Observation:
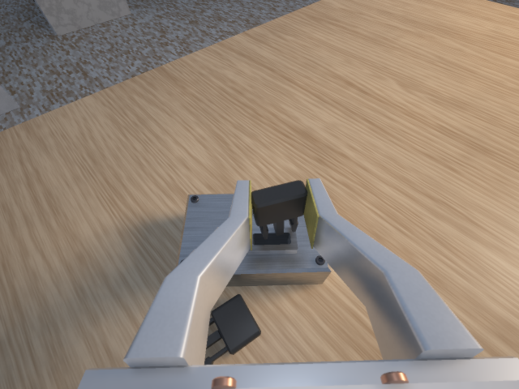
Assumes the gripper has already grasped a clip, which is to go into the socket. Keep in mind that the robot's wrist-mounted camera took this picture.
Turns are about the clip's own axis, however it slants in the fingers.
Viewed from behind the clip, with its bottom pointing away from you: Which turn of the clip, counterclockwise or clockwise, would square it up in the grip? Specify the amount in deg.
clockwise, 13°
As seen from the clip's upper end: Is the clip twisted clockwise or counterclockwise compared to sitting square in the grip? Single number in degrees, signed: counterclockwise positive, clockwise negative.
13
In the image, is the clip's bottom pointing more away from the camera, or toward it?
away
